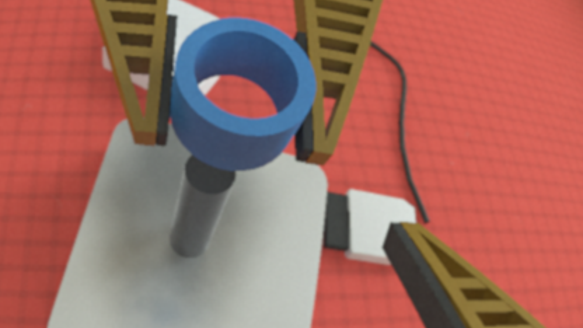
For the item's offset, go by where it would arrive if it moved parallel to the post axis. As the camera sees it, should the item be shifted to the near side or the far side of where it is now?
the far side
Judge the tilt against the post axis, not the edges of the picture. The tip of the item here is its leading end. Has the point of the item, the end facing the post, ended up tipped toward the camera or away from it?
Away from it
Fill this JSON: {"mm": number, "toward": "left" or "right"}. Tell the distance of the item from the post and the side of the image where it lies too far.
{"mm": 1.0, "toward": "right"}
